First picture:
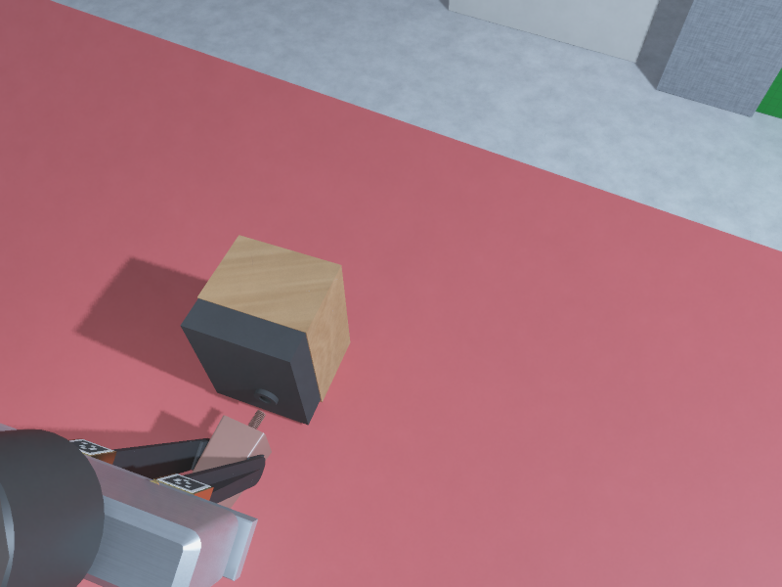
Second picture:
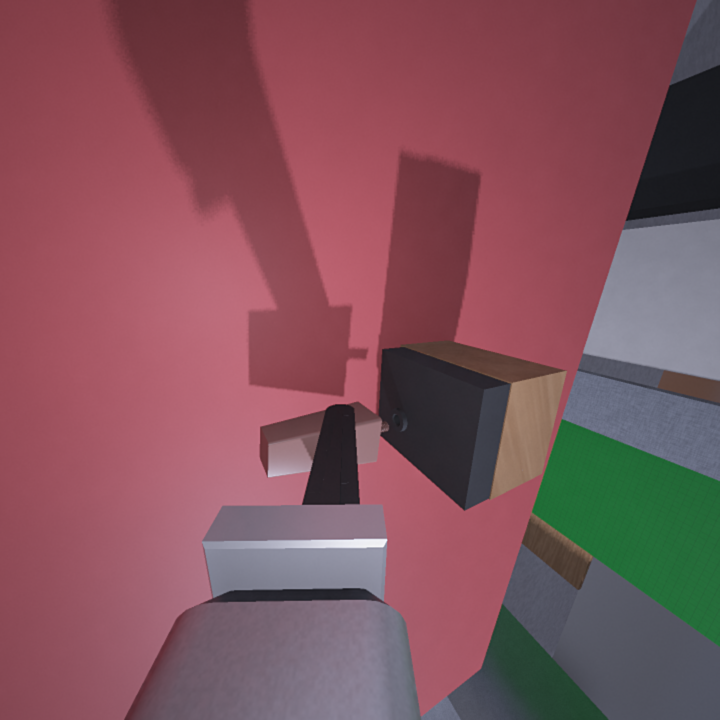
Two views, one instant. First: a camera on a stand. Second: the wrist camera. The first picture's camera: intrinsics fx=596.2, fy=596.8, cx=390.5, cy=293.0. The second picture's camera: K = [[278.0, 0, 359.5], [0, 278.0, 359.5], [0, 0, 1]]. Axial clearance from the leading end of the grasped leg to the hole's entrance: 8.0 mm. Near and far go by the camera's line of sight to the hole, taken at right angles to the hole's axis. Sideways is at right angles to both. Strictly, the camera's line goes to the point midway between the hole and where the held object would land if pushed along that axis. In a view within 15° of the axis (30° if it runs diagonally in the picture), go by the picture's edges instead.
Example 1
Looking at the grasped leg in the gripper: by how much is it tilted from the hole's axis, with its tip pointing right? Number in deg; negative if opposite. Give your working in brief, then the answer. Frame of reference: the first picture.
Tip at (261, 412)
30 mm back along its center line: (232, 458)
If it were straight, that would be at (236, 460)
The difference has a component of 4.5 px left
At about 1.84 px/mm, that's 4.5 / 1.84 = 2.4 mm
Its rear end leans asin(2.4 / 30) = 5° that way, so its tip points right
Answer: 5

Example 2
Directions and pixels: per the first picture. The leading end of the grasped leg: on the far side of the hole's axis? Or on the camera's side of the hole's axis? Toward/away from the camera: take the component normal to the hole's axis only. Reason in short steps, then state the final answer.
The first picture: tip at (261, 412), hole at (264, 400)
The second picture: tip at (385, 426), hole at (396, 420)
Let g be the gap along the axis, d the offset away from the first picture's camera, and s the offset to the right in the first picture
s ≈ 1.7 mm
In the first picture it looks 7.2 mm out along the axis: 0.95 g + 0.32 d = 7.2
In the second picture it looks 1.9 mm across the axis (down is positive): -0.8 d + 0.59 s = 1.9
Solving: g = 8.0 mm, d = -1.1 mm
Answer: Camera's side
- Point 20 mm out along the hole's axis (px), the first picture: (248, 430)
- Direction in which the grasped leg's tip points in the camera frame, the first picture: [0.41, -0.72, 0.56]
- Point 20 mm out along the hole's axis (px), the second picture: (368, 427)
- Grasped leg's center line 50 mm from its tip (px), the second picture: (308, 442)
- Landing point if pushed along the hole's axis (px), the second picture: (396, 423)
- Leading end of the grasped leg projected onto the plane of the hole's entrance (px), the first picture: (267, 400)

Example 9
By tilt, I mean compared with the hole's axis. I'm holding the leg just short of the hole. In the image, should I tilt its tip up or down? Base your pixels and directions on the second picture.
Up

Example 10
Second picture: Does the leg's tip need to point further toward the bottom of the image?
No

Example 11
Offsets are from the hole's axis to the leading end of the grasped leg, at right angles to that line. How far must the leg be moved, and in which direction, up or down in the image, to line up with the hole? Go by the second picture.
1.9 mm up

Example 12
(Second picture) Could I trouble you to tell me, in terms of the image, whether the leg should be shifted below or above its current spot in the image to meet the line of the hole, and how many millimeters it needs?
Above, 1.9 mm
